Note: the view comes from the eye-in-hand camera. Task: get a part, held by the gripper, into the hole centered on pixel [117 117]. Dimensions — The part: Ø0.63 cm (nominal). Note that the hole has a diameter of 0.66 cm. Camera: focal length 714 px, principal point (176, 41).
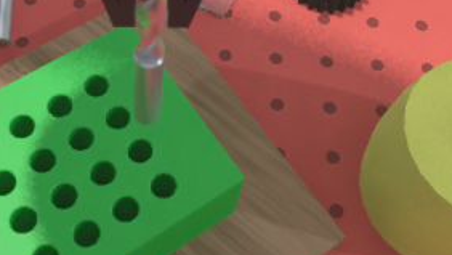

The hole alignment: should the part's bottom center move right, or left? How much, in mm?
Left, 7.4 mm
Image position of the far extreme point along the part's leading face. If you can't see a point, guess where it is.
(146, 104)
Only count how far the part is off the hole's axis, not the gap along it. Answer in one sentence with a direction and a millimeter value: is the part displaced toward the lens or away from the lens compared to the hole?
It is displaced 10.1 mm toward the lens.
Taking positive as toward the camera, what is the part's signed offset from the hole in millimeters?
+10.1 mm
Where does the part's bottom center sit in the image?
(147, 113)
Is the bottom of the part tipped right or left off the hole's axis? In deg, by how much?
Left, 1°
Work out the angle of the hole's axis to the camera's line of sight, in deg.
25°
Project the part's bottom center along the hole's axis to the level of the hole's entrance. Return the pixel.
(146, 151)
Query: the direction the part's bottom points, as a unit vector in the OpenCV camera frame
[-0.05, 0.52, 0.85]
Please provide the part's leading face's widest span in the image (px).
22 px
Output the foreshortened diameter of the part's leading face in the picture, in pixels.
19 px
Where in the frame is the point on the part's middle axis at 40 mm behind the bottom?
(150, 20)
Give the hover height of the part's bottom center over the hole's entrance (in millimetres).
23.0 mm
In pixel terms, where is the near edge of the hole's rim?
(117, 128)
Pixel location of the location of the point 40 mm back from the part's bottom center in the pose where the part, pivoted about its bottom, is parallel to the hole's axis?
(148, 21)
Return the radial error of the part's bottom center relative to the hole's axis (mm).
12.5 mm
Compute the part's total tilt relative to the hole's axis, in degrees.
1°
